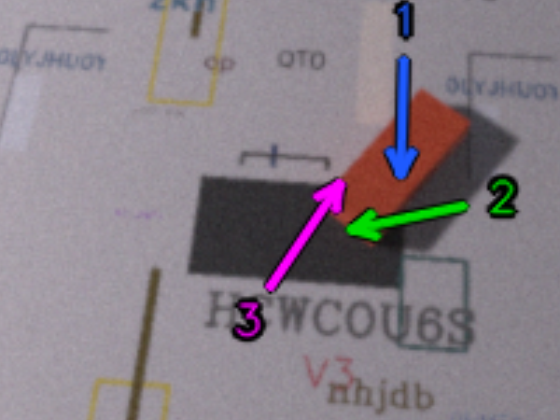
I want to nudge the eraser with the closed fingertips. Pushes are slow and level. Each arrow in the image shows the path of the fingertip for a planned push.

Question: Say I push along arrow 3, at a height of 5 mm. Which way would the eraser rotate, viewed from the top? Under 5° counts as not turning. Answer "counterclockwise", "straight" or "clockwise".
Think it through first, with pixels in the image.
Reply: The push goes from (270, 287) to (339, 184).
In the image, it goes mostly up.
The center of mass is at (397, 165).
The push's line passes left of the center of mass.
Pushing up, left of the center of mass, turns it clockwise.
Answer: clockwise
